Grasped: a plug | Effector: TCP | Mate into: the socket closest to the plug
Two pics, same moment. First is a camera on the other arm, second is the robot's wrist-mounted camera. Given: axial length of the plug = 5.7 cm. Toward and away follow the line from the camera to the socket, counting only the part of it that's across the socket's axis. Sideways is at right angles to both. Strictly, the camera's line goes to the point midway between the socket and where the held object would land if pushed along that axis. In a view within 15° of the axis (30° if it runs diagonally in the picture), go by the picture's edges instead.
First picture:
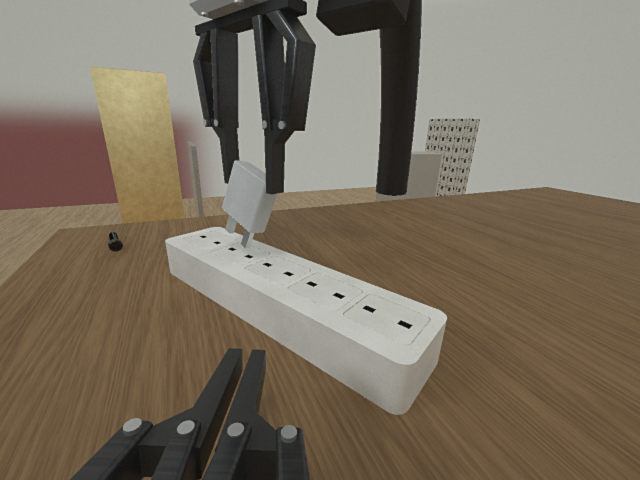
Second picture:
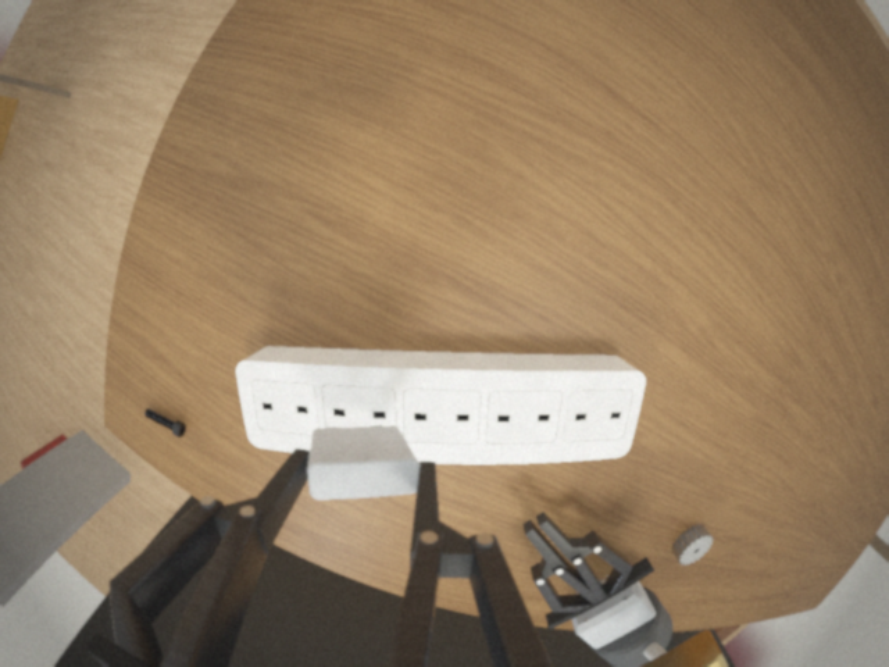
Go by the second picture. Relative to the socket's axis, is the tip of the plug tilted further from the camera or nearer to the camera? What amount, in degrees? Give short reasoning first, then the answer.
Tip at (353, 429)
50 mm back along its center line: (363, 472)
If it were straight, that would be at (325, 490)
The difference has a component of 27.2 px nearer to the camera
At about 1.95 px/mm, that's 27.2 / 1.95 = 13.9 mm
Its back end leans asin(13.9 / 50) = 16° that way, so its tip points further from the camera
=> Further, 16°

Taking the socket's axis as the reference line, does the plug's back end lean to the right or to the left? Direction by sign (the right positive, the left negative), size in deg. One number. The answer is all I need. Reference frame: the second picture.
12

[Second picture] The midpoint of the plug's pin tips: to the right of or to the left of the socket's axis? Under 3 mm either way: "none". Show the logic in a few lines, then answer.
Tip at (353, 429), socket at (359, 414)
Gap along the axis ≈ 12.6 mm
Pushed straight in, it lands at (359, 417)
Its miss has a component of 1.9 px to the right
Scale that way ≈ 1.88 px/mm
Offset = 1.9 / 1.88 = 1.0 mm
=> none
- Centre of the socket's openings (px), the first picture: (240, 252)
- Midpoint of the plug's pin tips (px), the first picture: (236, 239)
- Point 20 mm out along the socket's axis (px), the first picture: (238, 229)
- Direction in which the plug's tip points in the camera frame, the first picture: [-0.36, 0.85, 0.39]
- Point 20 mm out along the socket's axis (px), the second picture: (350, 432)
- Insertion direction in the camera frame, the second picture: [0.00, -0.24, 0.97]
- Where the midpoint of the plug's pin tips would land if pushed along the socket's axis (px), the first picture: (237, 253)
